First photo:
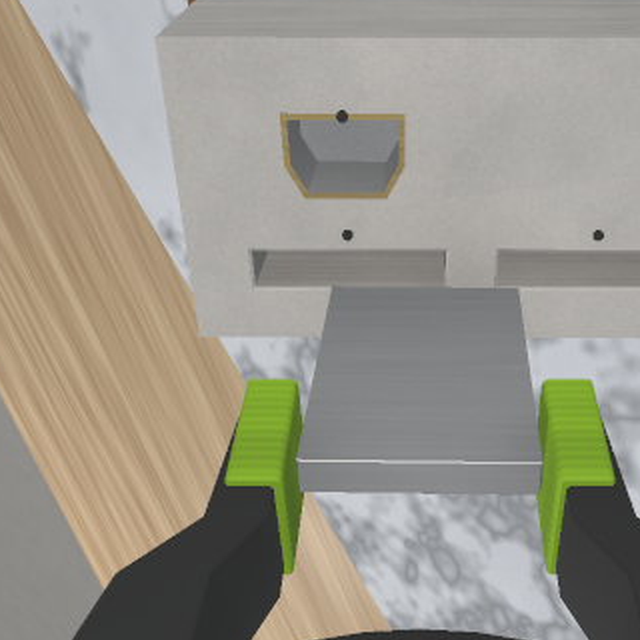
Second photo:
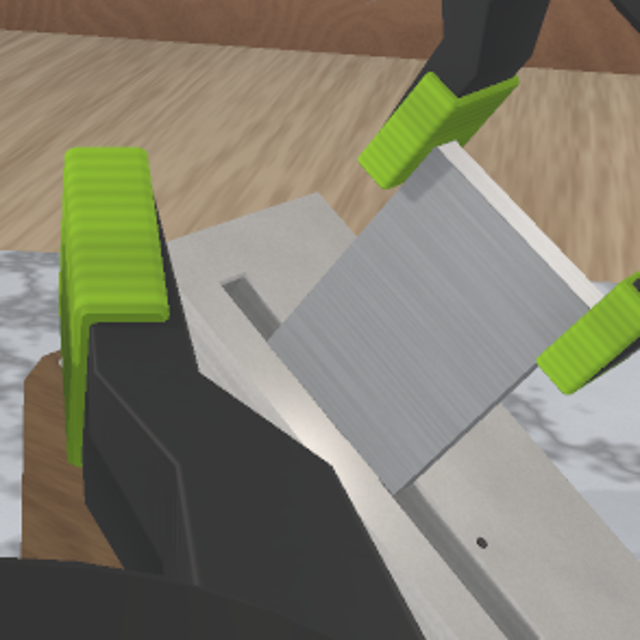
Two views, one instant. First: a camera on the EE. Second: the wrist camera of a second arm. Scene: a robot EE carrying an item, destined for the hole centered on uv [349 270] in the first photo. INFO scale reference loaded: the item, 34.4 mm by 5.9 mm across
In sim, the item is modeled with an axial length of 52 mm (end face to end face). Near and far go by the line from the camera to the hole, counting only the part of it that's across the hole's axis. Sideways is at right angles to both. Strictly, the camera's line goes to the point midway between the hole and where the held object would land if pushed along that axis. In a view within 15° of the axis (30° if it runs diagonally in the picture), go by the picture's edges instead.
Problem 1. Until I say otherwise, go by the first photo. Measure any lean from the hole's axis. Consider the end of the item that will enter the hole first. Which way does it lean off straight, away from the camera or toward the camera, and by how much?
Toward the camera, 2°
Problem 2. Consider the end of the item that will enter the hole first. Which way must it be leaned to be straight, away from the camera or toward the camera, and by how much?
Away from the camera, 2°
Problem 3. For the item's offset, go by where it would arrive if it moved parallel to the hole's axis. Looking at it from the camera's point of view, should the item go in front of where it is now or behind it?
front
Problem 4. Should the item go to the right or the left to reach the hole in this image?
The left
